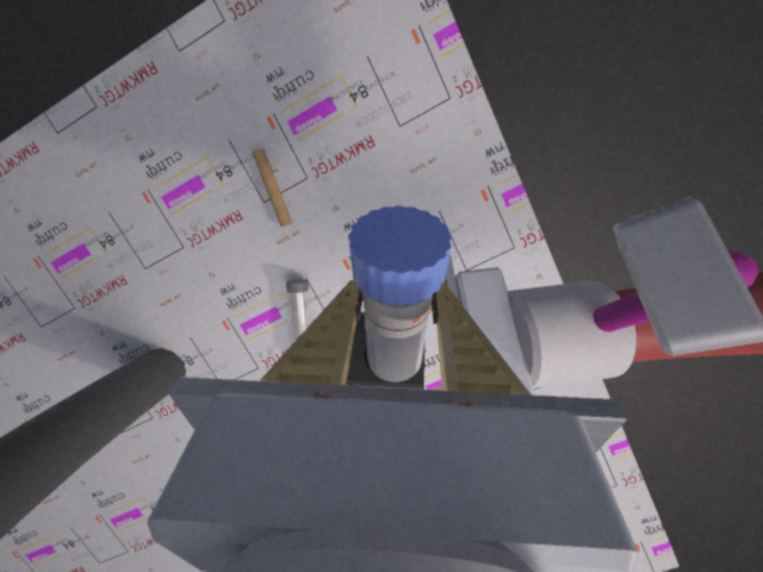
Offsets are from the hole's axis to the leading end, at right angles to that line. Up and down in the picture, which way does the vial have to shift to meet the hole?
Up
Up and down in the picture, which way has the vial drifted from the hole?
Down
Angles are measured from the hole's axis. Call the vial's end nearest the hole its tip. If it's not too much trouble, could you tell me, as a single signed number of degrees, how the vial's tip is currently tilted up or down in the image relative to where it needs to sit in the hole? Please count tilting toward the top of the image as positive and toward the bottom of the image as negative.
-22°
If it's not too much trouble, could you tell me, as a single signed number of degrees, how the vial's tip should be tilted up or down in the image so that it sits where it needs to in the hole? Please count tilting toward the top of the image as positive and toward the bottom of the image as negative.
+22°
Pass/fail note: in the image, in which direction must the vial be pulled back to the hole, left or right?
Left
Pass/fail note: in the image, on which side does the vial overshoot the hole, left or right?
Right
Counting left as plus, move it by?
2.4 mm
